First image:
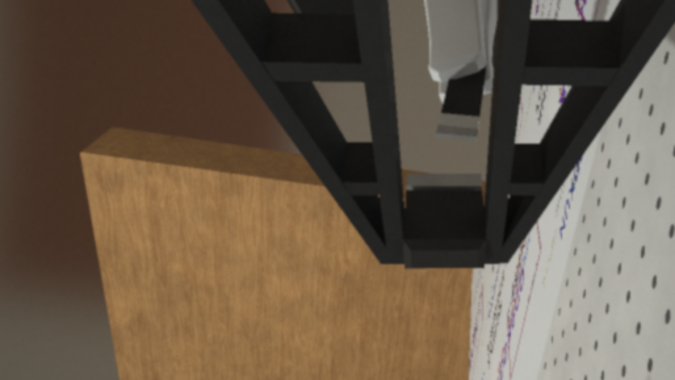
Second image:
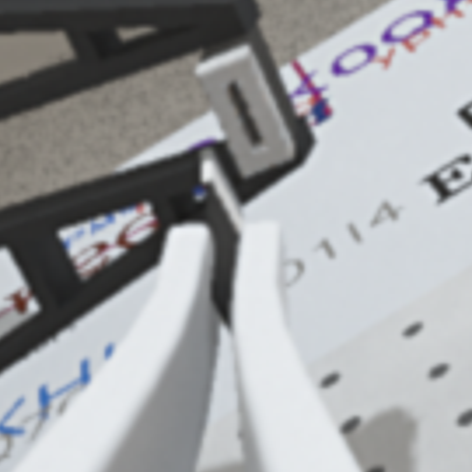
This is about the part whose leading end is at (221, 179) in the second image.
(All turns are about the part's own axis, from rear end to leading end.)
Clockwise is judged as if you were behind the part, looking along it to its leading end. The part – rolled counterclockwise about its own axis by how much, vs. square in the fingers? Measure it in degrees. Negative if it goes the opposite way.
21
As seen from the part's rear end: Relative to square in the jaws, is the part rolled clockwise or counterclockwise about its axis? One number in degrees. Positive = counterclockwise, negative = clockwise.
21
